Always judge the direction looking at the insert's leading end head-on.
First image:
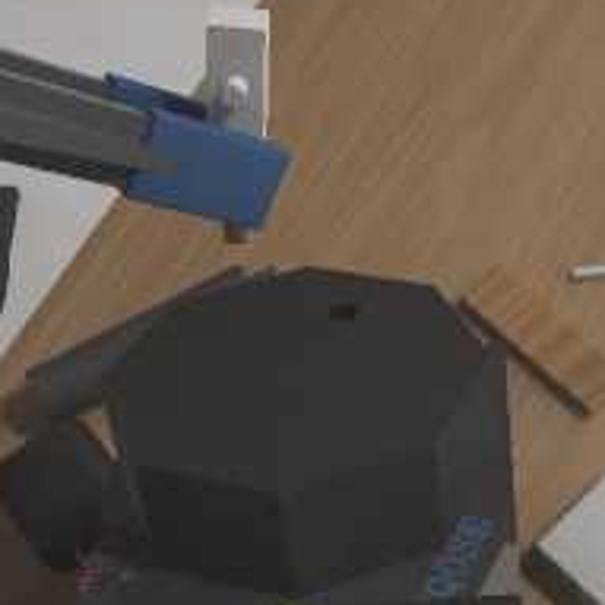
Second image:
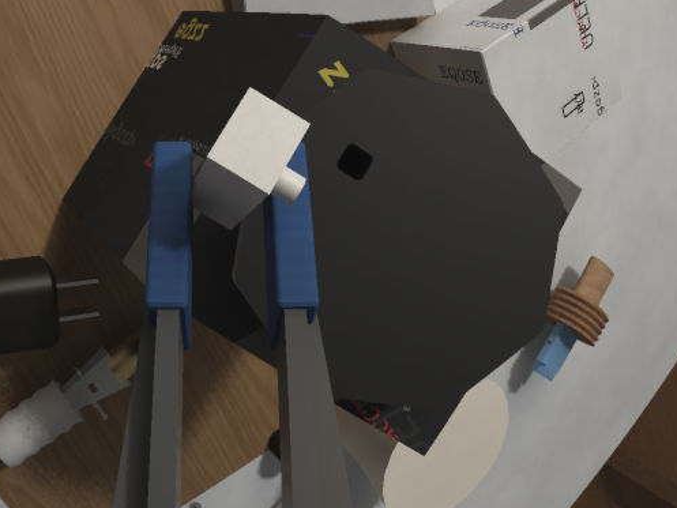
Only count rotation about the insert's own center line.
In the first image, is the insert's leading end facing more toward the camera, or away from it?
Away
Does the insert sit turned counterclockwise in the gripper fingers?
Yes
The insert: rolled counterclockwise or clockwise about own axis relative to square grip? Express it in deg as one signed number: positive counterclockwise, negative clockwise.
31
